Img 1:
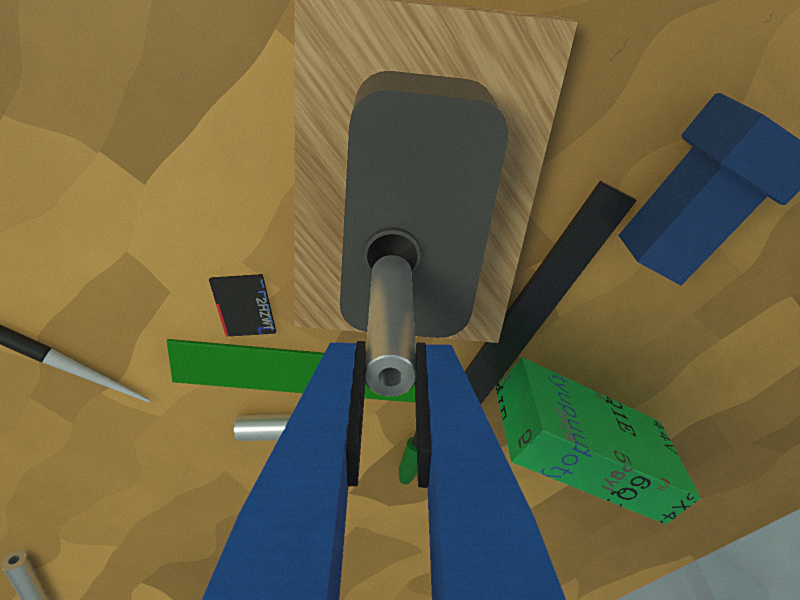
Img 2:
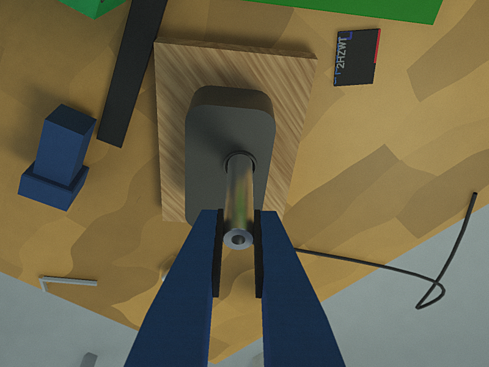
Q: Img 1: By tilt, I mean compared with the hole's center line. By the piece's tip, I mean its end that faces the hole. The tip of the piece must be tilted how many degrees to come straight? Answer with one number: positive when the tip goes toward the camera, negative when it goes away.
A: +2°
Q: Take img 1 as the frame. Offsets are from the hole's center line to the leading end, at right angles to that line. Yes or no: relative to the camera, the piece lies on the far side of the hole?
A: Yes
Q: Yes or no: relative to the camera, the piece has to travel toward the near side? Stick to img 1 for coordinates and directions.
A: Yes
